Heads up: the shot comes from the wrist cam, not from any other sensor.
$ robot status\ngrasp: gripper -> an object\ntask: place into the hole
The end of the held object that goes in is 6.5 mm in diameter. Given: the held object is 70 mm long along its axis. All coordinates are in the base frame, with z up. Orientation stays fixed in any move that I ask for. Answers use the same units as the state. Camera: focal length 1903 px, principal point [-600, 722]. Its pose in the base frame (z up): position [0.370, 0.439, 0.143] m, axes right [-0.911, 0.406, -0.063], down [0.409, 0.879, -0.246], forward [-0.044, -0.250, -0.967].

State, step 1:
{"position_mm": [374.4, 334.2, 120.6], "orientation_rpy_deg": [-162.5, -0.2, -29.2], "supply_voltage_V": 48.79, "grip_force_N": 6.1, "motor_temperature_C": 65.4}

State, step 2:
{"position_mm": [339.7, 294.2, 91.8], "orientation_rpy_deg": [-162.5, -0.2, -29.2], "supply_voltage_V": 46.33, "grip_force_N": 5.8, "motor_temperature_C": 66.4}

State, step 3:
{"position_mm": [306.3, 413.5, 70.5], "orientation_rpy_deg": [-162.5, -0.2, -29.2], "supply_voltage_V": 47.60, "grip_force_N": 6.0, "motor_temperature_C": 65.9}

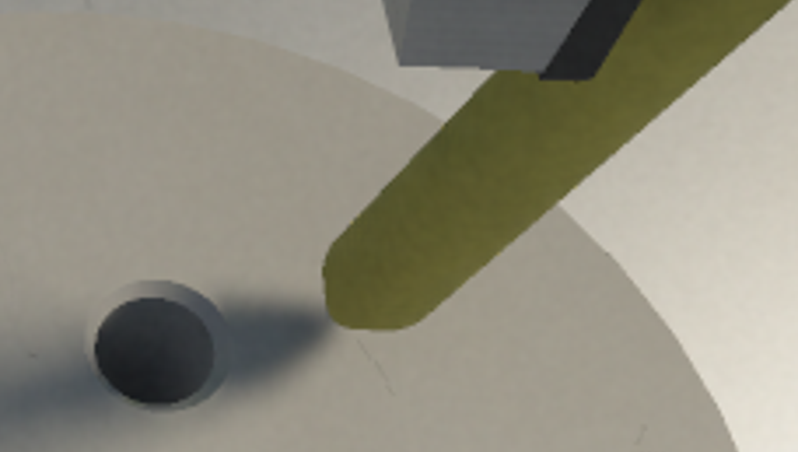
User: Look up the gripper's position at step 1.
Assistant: [374.4, 334.2, 120.6]
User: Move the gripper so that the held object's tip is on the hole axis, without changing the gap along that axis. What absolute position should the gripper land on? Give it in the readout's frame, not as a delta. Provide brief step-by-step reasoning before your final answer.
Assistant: Now at [306.3, 413.5, 70.5]
Move by [10.2, -3.0, 0.0]
x: 306.3 + 10.2 = 316.5
y: 413.5 - 3.0 = 410.5
z: 70.5 + 0.0 = 70.5
Answer: [316.5, 410.5, 70.5]
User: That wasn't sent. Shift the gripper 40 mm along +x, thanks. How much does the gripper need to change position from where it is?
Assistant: [40.0, 0.0, 0.0]
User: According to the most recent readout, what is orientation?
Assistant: [-162.5, -0.2, -29.2]
